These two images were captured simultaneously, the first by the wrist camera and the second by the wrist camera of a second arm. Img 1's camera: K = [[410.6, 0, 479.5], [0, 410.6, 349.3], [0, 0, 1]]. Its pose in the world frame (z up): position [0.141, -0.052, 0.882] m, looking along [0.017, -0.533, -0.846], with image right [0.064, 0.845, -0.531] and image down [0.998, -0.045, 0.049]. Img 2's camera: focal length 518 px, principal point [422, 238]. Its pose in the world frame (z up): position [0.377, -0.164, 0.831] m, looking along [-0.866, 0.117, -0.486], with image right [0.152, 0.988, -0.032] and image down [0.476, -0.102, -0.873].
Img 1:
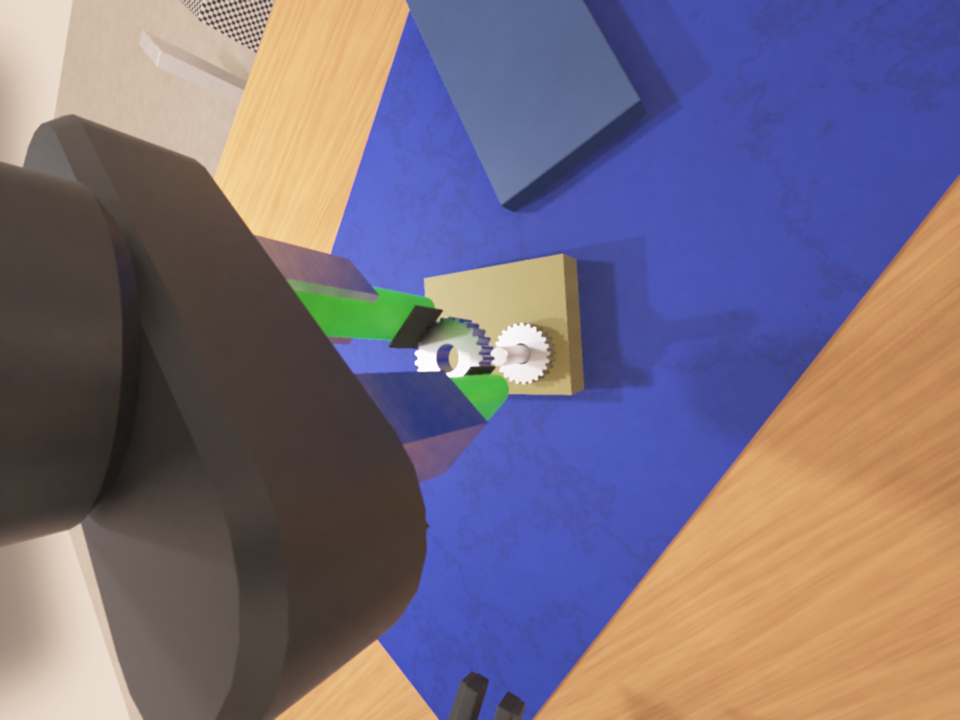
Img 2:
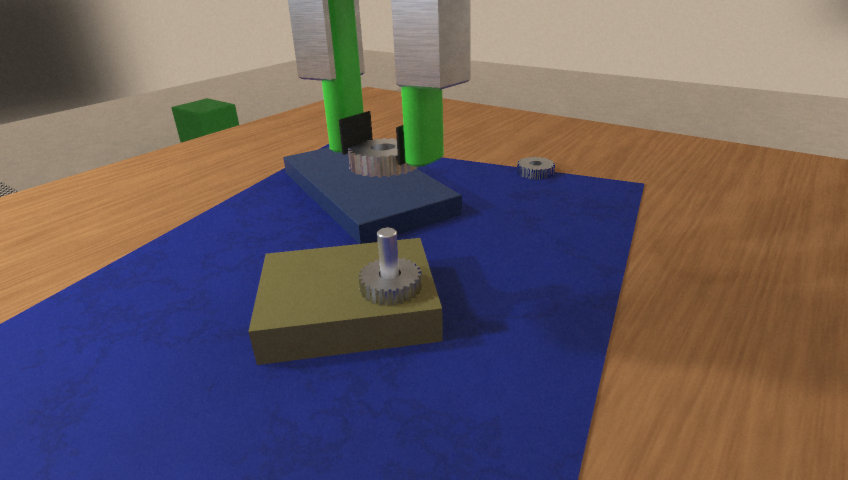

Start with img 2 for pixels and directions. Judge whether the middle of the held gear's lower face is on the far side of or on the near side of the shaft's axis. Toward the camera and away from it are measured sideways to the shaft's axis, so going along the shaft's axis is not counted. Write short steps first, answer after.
Img 2: leading end at [384, 166], shaft at [386, 231]
Img 1: leading end at [460, 358], shaft at [498, 356]
Let g be the gap along the axis, d the offset away from img 2's camera, and s the offset to the right in img 2
s ≈ 1.4 mm
In img 2 it looks 30.8 mm out along the axis: 0.88 g + 0.47 d = 30.8
In img 1 it looks -1.3 mm across the axis (down is positive): -0.99 d + 0.13 s = -1.3
Solving: g = 34.2 mm, d = 1.5 mm
=> Far side
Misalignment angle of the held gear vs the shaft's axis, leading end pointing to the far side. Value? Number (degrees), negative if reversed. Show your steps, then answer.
If it were straight, the held gear would be seen about 69° from end-on
It's seen about 73° from end-on
Its tail end leans 73 - 69 = 4° to the far side, so its leading end points to the near side
=> -4
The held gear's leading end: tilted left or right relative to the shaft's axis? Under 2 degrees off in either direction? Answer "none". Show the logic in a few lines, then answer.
Leading end at [384, 166]
10 mm back along its center line: [383, 145]
If it were straight, that would be at [383, 145]
The difference has a component of 0.0 px left
At about 2.18 px/mm, that's 0.0 / 2.18 = 0.0 mm
Its tail end leans asin(0.0 / 10) = 0° that way
=> none
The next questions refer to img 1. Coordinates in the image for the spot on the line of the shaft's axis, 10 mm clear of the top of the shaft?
[487, 358]
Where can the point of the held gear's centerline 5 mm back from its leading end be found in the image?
[453, 358]
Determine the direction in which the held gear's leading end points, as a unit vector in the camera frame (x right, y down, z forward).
[0.53, 0.02, 0.85]
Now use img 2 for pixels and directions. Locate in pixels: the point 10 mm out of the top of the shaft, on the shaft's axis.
[385, 213]
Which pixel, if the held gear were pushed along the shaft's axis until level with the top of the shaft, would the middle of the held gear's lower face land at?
[389, 230]
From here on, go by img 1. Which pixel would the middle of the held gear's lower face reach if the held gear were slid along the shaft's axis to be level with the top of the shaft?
[500, 353]
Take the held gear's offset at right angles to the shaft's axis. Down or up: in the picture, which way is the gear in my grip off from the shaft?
up
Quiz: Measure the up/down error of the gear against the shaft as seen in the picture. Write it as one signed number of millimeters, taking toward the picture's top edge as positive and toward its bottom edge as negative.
+1.3 mm
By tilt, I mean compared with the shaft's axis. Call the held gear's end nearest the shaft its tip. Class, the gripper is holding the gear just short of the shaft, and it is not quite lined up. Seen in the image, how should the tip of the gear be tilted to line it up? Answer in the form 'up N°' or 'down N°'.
up 4°
